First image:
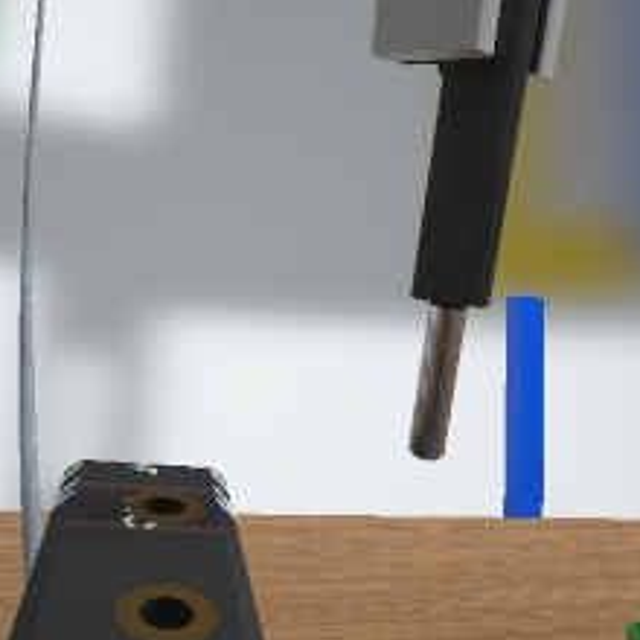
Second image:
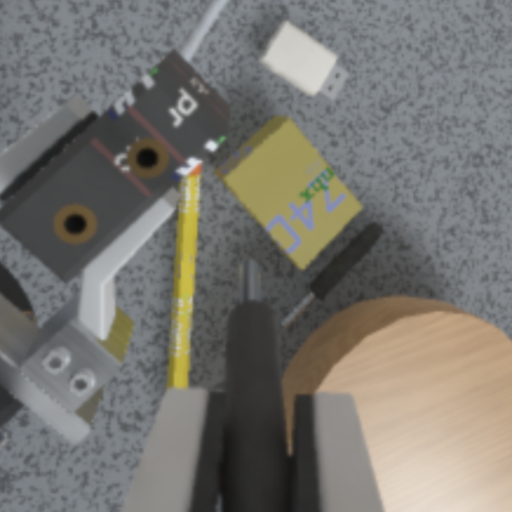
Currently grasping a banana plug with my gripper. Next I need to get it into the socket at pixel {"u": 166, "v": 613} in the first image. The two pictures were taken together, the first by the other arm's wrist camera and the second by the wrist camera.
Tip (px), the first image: (425, 456)
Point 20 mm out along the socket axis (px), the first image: (188, 378)
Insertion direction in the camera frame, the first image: [-0.09, 0.98, 0.17]
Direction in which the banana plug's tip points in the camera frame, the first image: [-0.09, 0.98, 0.17]
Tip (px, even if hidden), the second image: (249, 267)
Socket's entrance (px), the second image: (75, 224)
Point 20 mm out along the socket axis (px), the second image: (40, 276)
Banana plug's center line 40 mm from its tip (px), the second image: (254, 427)
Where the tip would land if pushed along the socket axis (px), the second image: (249, 250)
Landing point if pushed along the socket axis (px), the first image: (415, 516)
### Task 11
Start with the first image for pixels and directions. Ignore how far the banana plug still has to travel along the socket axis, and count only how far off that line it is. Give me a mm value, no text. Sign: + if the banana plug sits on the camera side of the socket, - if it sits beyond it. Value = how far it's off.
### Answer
-28
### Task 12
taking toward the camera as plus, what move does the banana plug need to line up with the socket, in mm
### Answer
+28 mm
